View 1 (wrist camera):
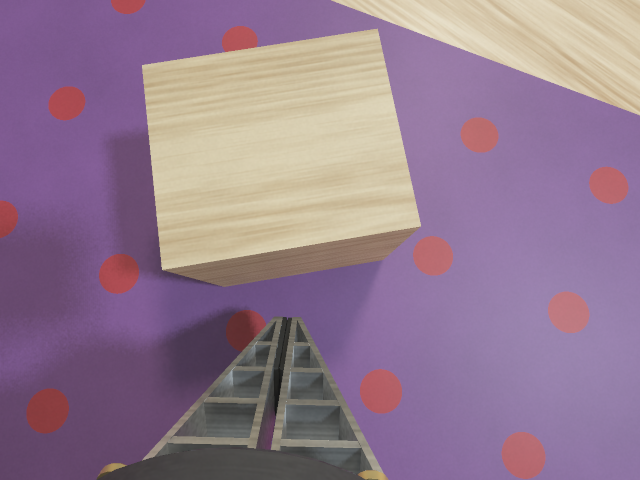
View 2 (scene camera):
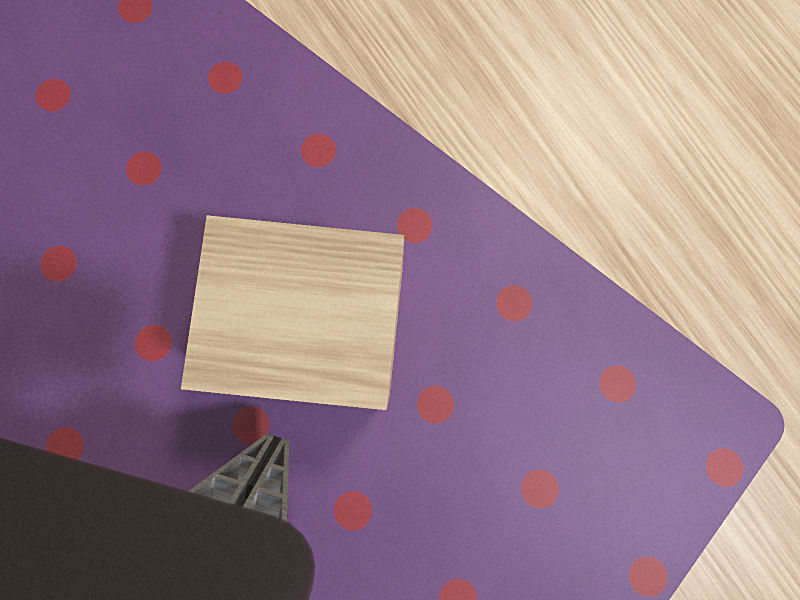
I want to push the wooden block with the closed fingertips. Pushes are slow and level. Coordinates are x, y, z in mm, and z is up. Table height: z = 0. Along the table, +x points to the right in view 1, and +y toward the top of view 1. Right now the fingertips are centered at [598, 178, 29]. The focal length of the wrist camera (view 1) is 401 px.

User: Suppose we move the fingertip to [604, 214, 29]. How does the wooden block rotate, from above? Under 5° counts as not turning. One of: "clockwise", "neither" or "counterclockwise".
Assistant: counterclockwise

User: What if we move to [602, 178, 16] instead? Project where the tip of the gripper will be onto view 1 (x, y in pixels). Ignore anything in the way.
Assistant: [303, 336]

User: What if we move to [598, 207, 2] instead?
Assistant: [295, 253]
